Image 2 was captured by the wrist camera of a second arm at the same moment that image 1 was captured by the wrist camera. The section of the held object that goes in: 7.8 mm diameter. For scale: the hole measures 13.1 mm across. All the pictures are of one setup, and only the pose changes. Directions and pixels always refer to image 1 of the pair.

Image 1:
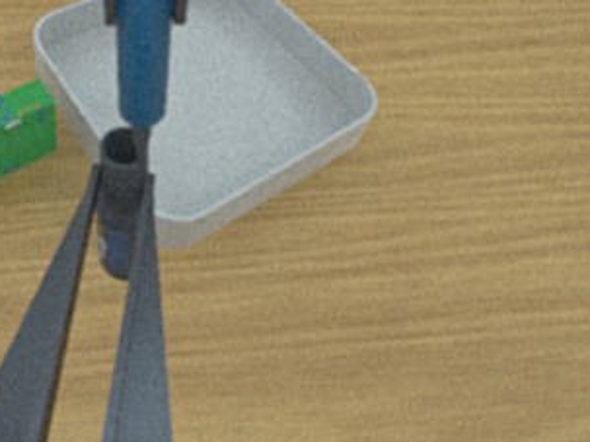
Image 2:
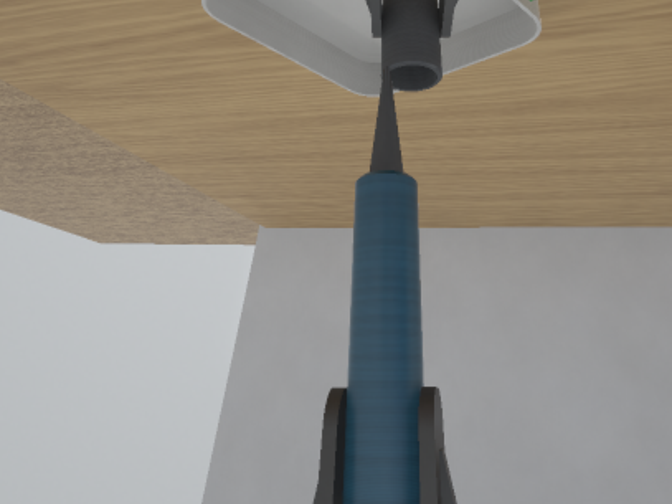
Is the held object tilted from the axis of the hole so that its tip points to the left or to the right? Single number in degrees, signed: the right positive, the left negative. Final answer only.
0.0
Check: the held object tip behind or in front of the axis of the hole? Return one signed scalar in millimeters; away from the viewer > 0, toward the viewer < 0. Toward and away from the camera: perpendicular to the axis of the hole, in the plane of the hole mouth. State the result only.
-7
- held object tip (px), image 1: (141, 164)

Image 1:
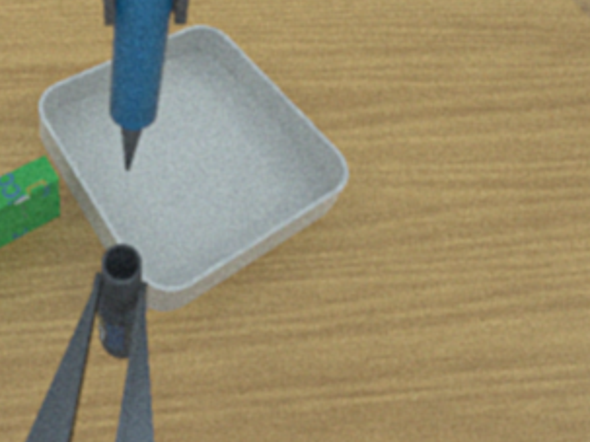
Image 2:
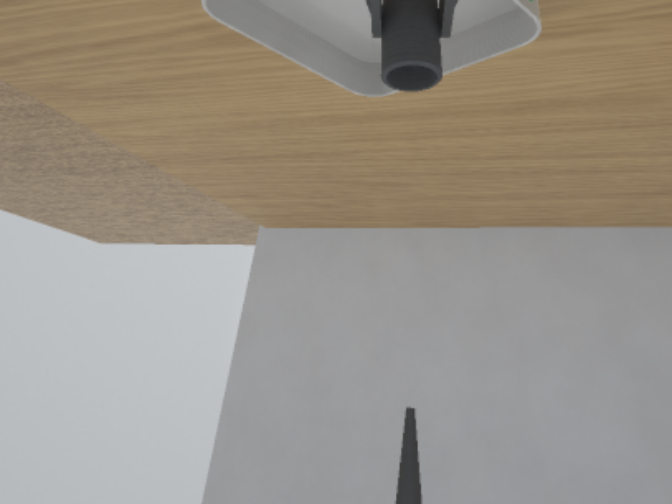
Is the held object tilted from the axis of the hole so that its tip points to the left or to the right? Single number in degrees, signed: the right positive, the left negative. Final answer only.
-2.8
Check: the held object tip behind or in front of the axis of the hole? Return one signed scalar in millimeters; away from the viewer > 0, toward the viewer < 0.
0
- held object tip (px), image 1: (127, 169)

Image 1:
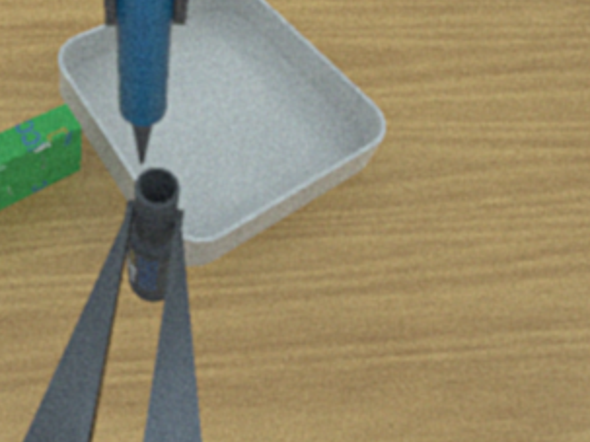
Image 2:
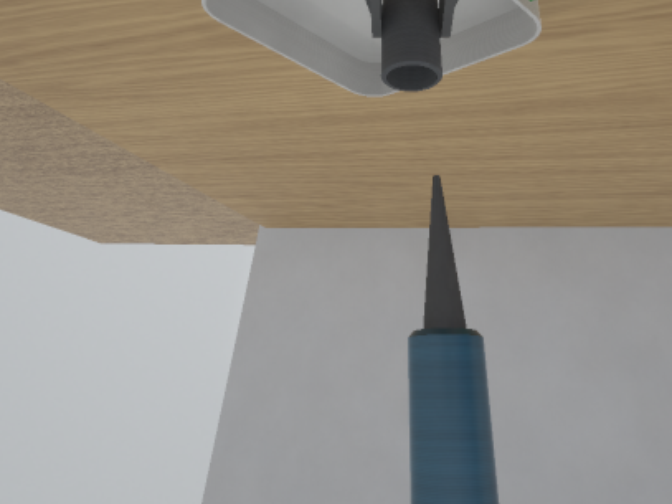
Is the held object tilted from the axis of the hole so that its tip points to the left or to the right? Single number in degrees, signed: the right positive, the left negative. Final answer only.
0.1
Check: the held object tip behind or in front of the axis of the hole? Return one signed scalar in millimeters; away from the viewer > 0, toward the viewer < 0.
-8
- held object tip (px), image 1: (141, 162)

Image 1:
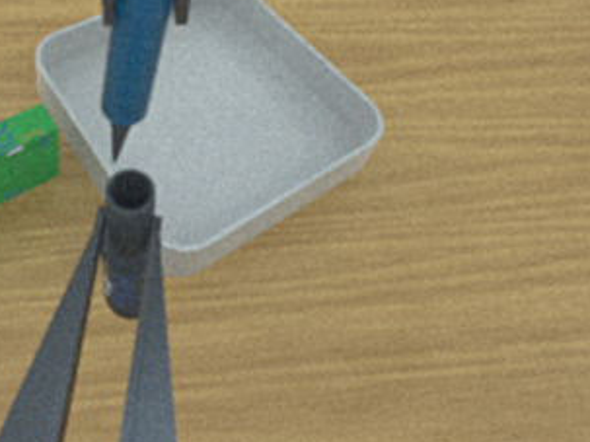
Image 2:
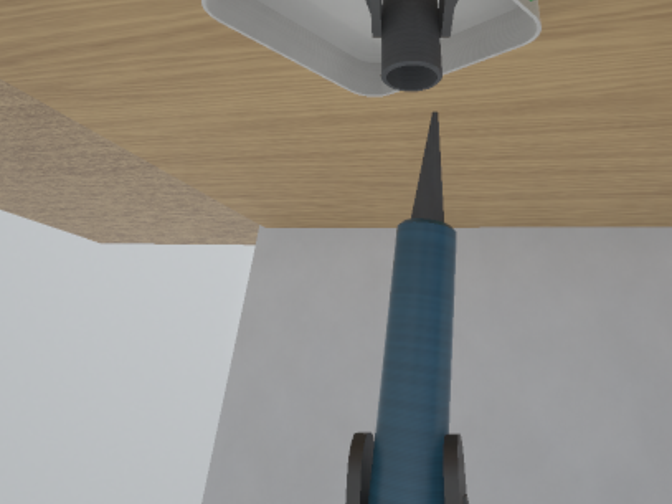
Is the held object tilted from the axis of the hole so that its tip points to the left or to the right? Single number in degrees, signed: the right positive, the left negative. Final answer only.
-6.7
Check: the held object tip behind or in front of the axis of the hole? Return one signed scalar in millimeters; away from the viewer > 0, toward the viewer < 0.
6
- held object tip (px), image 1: (114, 160)

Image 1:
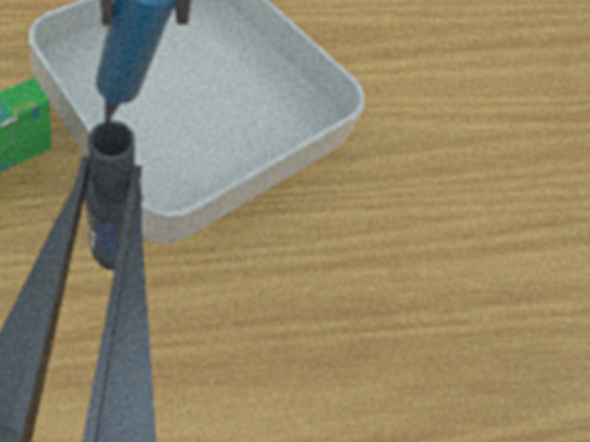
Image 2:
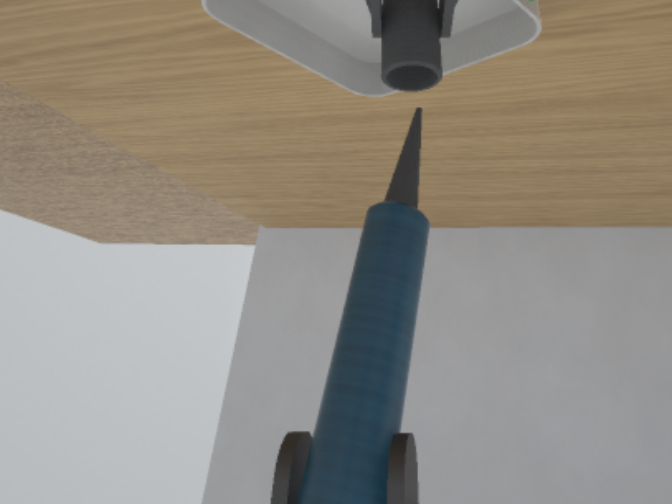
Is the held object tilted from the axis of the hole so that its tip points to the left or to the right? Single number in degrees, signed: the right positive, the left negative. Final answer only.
-8.2
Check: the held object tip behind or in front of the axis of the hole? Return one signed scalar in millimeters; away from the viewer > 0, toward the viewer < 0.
1
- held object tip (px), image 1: (106, 121)

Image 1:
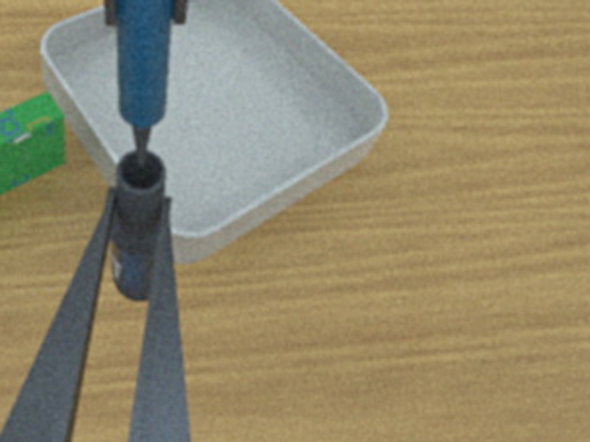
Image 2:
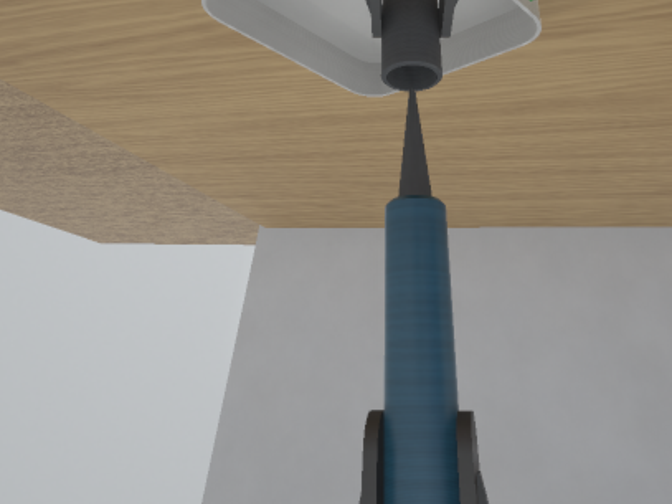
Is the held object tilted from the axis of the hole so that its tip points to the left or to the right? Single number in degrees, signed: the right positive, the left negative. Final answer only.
0.0
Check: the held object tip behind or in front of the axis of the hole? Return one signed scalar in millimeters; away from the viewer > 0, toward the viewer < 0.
0
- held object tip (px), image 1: (141, 164)
